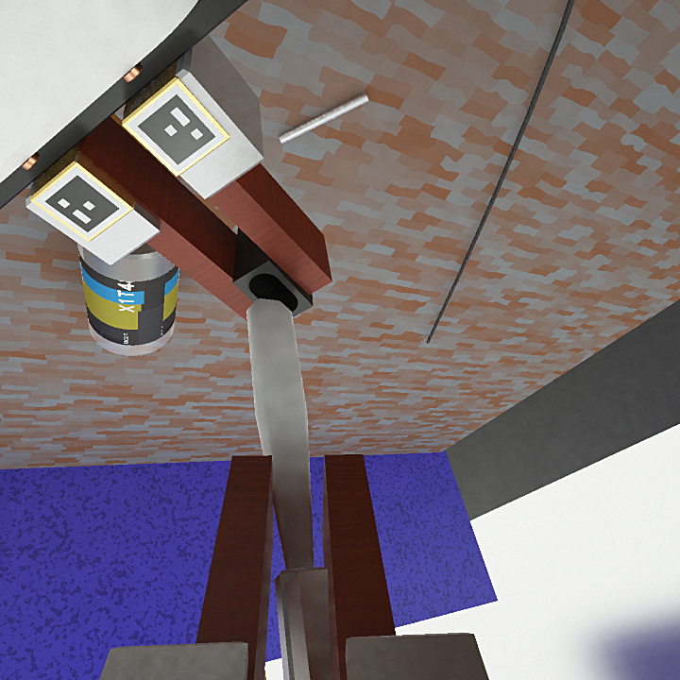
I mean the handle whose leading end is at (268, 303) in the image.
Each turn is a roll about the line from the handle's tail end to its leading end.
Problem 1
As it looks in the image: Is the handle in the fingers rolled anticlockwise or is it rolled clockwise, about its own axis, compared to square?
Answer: Clockwise
